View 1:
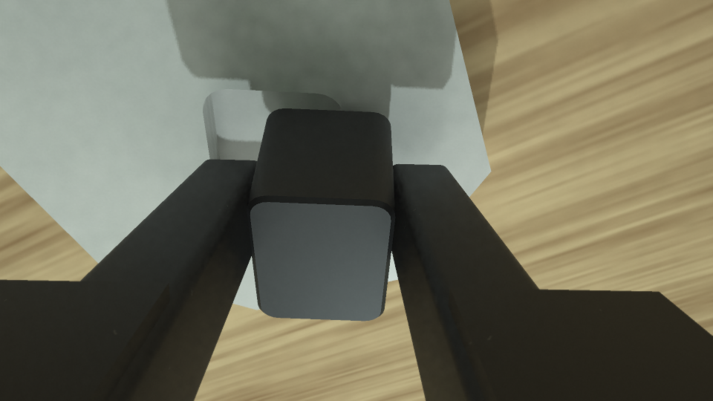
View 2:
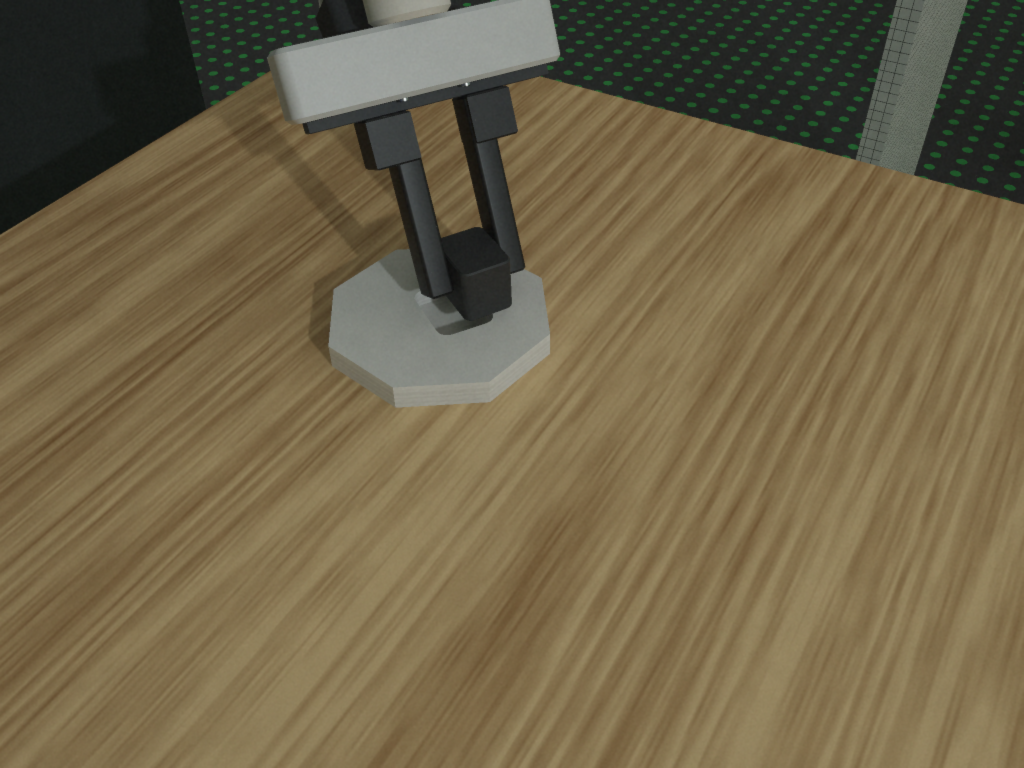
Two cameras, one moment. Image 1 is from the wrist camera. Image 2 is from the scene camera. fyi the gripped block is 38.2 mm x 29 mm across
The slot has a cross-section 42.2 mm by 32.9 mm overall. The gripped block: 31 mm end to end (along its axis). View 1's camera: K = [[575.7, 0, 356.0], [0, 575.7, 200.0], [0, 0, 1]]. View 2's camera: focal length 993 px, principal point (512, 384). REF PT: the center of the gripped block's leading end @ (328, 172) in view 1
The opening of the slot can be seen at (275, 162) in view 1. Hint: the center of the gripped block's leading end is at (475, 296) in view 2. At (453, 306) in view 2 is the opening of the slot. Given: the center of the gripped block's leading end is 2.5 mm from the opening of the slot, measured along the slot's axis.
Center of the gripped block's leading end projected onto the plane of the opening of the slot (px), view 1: (328, 166)
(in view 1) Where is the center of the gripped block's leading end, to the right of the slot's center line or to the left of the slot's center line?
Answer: Right
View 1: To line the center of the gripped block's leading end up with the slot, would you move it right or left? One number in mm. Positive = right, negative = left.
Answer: -13.4
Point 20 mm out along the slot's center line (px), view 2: (451, 277)
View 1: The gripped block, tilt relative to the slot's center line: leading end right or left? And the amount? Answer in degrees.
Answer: Right, 1.1°
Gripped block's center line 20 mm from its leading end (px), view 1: (323, 229)
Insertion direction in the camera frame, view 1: [0.00, -0.69, 0.72]
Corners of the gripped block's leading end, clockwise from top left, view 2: (439, 286), (483, 271), (512, 306), (467, 322)
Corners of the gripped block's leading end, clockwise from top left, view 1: (269, 108), (388, 113), (378, 226), (278, 222)
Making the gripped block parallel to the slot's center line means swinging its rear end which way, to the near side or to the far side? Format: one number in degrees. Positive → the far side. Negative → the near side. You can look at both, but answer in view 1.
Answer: +0.9
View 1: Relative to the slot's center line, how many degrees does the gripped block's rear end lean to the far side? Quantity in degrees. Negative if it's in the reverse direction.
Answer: -0.9
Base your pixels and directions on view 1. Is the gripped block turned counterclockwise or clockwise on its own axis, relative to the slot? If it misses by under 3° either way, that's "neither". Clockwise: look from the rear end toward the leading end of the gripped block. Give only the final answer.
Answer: neither
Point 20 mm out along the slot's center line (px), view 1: (266, 219)
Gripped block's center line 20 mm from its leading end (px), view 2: (473, 266)
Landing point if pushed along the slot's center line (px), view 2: (475, 299)
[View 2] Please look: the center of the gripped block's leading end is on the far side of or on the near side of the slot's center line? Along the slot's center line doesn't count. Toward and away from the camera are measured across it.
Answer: Far side
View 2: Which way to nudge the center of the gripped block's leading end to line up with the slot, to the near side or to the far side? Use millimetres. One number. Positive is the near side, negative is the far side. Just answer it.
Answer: +4.8
